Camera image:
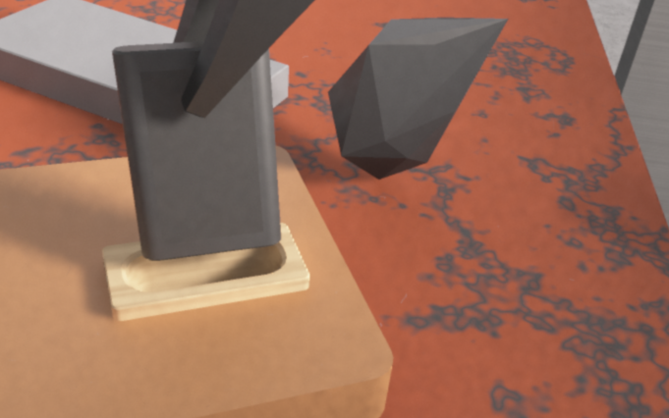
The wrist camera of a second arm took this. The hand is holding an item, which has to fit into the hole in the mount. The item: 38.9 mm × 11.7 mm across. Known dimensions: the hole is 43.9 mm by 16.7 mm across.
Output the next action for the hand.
Tilt the item's upper end 4° to the right and 17° toward the viewer, pivoting on its lower end. Roll it 4° anticlockwise, as seen from its upper end. Shift the item 2 mm to the left. Then guide it straight in.
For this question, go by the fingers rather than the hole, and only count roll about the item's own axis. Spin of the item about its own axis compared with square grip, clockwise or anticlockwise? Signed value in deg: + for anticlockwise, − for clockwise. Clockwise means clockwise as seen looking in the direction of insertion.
-3
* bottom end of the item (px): x=213, y=246
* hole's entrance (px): x=206, y=261
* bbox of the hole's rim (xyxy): [125, 236, 281, 288]
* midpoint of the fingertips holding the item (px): x=183, y=91
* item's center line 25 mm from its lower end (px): x=204, y=161
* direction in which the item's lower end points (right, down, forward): [0.01, 0.91, 0.41]
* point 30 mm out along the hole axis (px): x=202, y=173
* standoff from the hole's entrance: 4 mm
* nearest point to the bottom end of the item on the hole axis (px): x=205, y=249
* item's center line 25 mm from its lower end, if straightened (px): x=210, y=173
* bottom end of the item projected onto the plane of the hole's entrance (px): x=213, y=258
